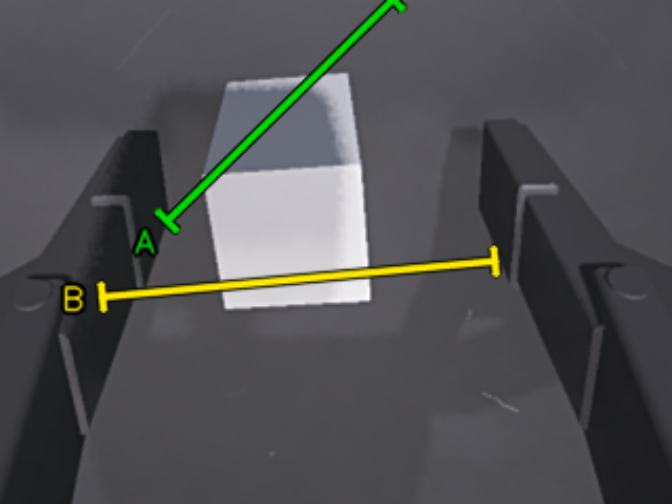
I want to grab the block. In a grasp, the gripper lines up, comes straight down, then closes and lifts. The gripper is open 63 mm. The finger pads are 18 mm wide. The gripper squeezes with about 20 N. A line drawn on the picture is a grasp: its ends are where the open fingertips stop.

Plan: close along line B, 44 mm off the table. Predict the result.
The fingers miss it, and close on air.
